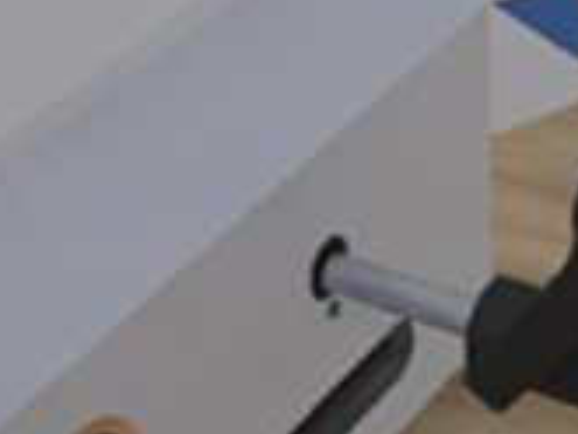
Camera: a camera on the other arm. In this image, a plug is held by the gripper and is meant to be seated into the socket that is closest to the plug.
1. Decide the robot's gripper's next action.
It's lined up and straight, so slide it straight in.
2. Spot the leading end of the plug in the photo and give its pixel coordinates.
[328, 270]
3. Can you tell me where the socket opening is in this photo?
[329, 267]
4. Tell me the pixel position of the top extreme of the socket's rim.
[336, 245]
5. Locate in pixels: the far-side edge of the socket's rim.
[339, 271]
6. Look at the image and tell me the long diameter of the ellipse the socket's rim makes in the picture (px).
47 px
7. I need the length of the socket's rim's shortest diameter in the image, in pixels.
22 px
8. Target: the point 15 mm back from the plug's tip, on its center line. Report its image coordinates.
[461, 314]
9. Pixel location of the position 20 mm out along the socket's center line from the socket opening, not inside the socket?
[507, 327]
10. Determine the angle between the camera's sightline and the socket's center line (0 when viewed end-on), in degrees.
62°
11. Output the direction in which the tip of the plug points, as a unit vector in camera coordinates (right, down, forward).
[-0.86, -0.31, 0.41]
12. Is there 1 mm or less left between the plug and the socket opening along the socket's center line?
Yes
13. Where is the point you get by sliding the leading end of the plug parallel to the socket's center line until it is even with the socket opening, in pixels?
[327, 270]
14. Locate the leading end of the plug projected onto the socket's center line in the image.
[330, 268]
